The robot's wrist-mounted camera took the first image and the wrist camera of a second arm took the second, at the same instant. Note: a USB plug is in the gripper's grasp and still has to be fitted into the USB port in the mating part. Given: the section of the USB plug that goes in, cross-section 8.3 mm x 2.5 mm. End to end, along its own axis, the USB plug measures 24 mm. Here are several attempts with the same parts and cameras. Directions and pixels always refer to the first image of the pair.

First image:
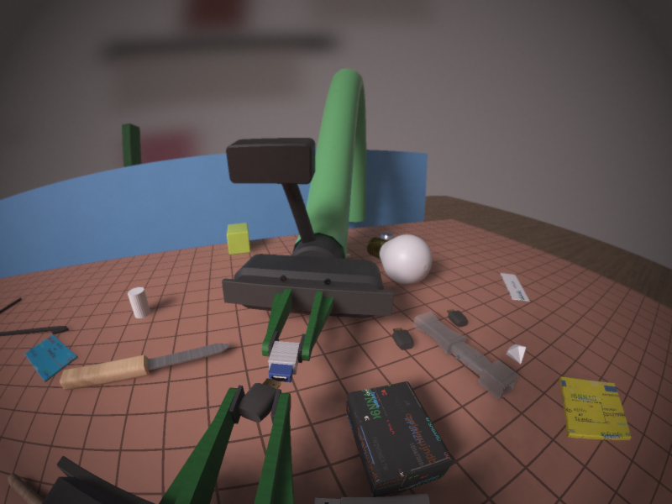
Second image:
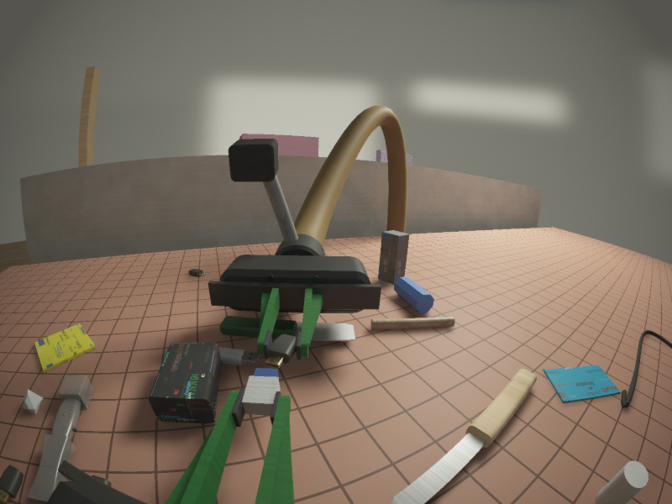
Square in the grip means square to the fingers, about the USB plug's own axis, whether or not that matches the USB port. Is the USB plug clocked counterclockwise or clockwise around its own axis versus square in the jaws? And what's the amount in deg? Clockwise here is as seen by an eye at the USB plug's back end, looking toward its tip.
0°
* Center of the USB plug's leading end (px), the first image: (273, 381)
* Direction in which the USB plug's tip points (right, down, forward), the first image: [0.28, -0.28, 0.92]

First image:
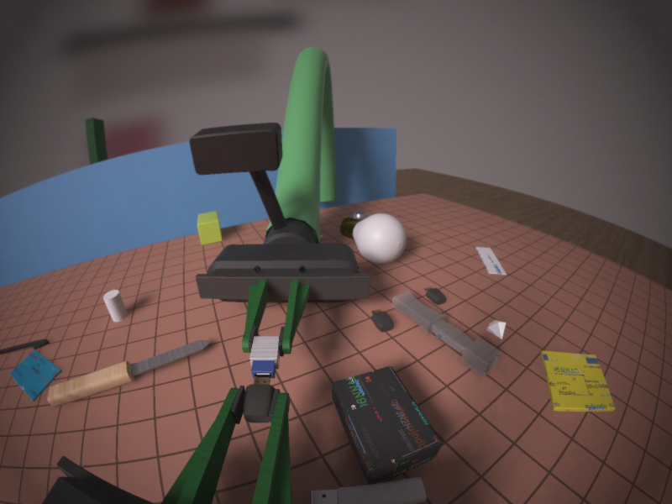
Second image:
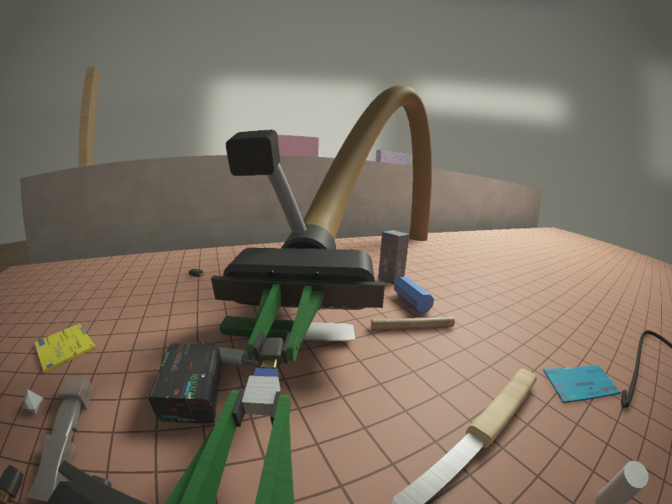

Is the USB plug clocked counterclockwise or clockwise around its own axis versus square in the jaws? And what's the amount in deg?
0°
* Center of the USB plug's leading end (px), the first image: (262, 378)
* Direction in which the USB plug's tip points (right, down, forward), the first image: [-0.11, -0.38, 0.92]
